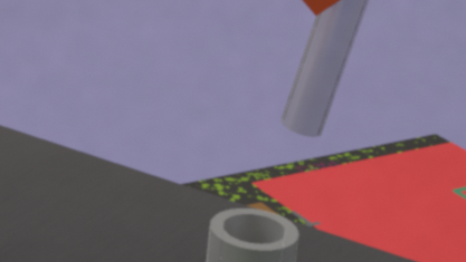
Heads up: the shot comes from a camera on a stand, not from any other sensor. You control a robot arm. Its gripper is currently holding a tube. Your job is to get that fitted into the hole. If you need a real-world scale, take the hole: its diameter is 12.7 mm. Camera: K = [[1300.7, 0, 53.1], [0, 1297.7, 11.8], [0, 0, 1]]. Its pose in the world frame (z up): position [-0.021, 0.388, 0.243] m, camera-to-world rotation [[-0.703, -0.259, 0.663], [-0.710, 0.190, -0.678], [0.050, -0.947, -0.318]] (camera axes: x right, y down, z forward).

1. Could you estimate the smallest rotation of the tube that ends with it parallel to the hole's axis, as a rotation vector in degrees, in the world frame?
[-7, 9, 0]

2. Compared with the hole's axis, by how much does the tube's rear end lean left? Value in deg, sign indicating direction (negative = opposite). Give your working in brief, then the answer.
Tip at [300, 126]
20 mm back along its center line: [331, 38]
If it were straight, that would be at [311, 35]
The difference has a component of 20.2 px right
At about 5.11 px/mm, that's 20.2 / 5.11 = 4.0 mm
Its rear end leans asin(4.0 / 20) = 12° that way, so its tip points left
Answer: -12

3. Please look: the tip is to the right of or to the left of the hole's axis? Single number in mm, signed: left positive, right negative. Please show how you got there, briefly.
Tip at [300, 126], hole at [254, 228]
Gap along the axis ≈ 19.0 mm
Pushed straight in, it lands at [290, 209]
Its miss has a component of 34.3 px right
Scale that way ≈ 4.94 px/mm
Offset = 34.3 / 4.94 = 6.9 mm
Answer: -6.9

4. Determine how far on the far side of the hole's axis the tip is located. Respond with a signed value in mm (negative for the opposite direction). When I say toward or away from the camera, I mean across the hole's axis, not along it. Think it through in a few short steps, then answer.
Tip at [300, 126], hole at [254, 228]
Gap along the axis ≈ 19.0 mm
Pushed straight in, it lands at [290, 209]
Its miss has a component of 23.6 px to the far side
Scale that way ≈ 2.19 px/mm
Offset = 23.6 / 2.19 = 10.8 mm
Answer: 10.8

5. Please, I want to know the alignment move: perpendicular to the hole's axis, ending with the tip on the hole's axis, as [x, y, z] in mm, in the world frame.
[-0.1, 12.8, 0.0]

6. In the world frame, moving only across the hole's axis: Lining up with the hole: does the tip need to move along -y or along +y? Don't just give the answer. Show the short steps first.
Move right ≈ -7.0 mm, along [-0.84, -0.55, 0.00]
Move to the far side ≈ -10.8 mm, along [0.55, -0.84, 0.00]
y: -7.0 × -0.55 + -10.8 × -0.84 = 12.9 mm
Answer: +y
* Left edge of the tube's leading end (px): [280, 120]
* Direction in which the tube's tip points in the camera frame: [-0.25, 0.91, 0.32]
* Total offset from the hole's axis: 12.8 mm
